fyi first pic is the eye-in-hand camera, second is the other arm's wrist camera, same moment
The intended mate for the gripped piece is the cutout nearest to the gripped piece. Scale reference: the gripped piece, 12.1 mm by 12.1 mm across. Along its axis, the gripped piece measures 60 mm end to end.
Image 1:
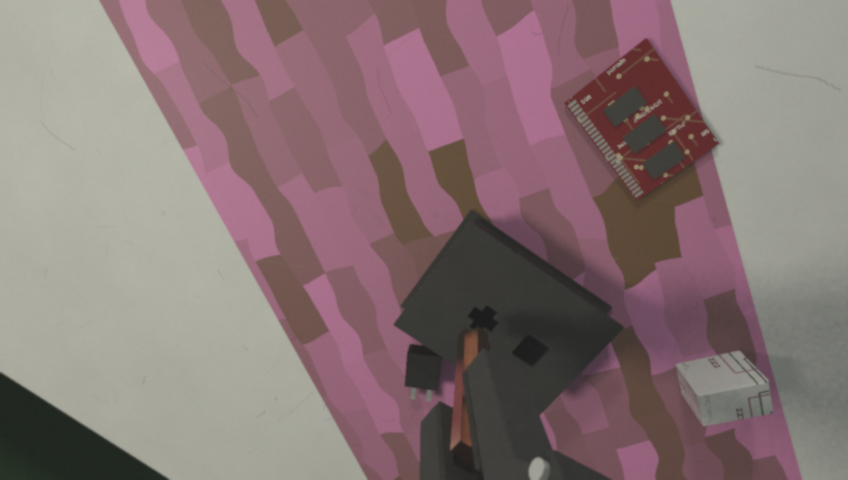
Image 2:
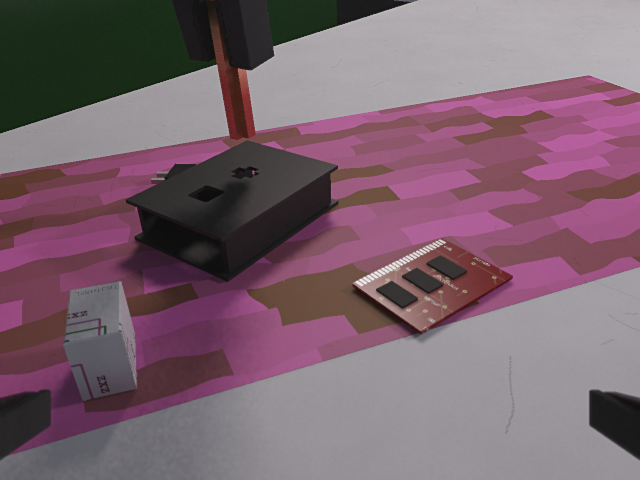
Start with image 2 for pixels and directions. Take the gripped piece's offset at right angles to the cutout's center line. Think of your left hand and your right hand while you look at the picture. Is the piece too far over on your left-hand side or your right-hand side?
It's too far over on the right-hand side.
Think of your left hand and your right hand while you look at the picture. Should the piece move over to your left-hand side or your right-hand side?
It should move over to the left-hand side.
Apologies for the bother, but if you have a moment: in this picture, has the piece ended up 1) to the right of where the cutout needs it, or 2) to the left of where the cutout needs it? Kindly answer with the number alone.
1
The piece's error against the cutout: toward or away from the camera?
Away
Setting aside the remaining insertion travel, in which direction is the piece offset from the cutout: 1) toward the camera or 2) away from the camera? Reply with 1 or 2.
2
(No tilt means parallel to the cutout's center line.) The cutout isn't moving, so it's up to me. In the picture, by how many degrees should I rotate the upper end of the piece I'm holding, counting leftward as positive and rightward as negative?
-3°
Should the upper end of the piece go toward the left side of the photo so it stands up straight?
No
